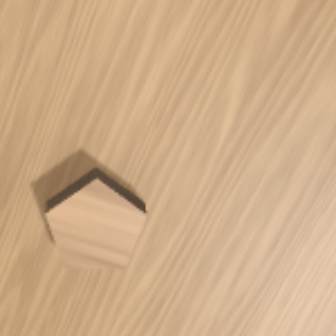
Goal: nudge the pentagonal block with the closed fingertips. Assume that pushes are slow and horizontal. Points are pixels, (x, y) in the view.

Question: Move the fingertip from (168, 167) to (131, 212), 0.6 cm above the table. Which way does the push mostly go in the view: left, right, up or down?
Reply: down

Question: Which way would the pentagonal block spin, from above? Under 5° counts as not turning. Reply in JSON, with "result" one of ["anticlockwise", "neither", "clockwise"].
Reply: {"result": "clockwise"}
